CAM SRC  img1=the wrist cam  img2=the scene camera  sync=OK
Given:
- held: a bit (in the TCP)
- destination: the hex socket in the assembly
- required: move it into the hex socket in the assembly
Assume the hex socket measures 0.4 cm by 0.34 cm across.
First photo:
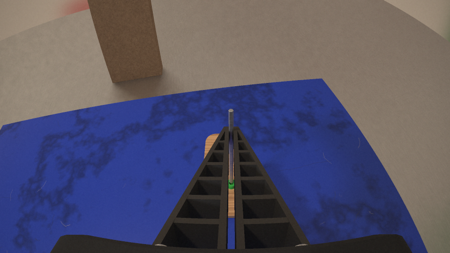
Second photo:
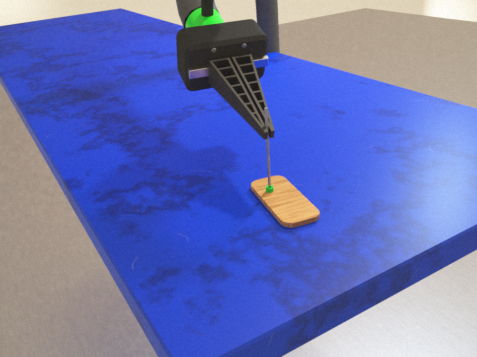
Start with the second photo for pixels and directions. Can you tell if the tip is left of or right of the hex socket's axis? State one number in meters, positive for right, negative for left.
0.000

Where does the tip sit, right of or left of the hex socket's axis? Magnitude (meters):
0.000 m

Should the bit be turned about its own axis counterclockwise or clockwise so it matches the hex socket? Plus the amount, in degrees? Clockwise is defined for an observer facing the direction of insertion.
Unclear from this view: somewhere between 35 deg clockwise and 39 deg counterclockwise. I'd look again from closer, or from another side.
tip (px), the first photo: [231, 181]
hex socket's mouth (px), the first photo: [231, 182]
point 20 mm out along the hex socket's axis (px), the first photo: [231, 169]
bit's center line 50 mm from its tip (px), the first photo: [231, 144]
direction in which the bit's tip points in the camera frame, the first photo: [0.03, 0.70, 0.71]
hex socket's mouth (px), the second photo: [269, 186]
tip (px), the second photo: [269, 185]
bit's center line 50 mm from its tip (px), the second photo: [267, 139]
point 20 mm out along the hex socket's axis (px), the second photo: [268, 169]
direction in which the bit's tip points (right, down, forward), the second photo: [0.07, 0.88, 0.46]
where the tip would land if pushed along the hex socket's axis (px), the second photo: [269, 186]
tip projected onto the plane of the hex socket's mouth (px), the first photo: [231, 182]

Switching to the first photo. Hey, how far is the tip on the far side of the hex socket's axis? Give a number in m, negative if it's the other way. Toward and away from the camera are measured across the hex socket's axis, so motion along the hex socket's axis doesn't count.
0.000

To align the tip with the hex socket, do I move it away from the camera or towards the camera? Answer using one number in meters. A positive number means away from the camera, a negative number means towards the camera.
0.000

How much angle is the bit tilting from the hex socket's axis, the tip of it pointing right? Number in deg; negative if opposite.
0
